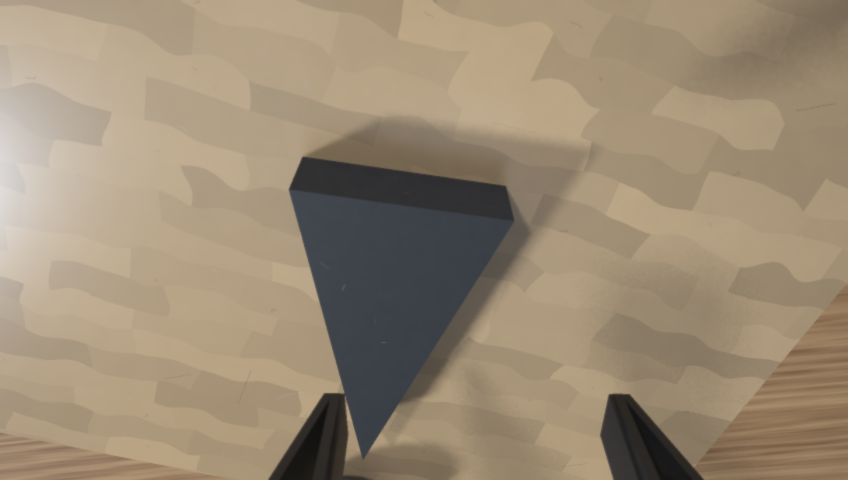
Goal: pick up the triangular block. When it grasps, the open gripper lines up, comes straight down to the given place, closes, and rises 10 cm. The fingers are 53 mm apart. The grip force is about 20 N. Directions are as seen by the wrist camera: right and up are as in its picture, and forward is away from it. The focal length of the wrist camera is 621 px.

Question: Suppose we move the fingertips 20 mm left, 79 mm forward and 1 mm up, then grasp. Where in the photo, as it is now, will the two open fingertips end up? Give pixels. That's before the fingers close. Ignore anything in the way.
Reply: [315, 345] and [474, 346]

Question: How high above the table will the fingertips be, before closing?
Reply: 15 mm

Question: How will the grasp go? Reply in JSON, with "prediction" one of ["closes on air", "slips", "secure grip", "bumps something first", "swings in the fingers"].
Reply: {"prediction": "secure grip"}

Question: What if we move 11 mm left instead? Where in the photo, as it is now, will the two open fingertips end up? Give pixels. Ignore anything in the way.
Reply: [293, 414] and [550, 414]

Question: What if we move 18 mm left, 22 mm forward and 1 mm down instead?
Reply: [281, 390] and [501, 391]

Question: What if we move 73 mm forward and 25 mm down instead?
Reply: [374, 427] and [538, 427]

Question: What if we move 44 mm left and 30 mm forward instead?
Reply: [188, 381] and [397, 381]
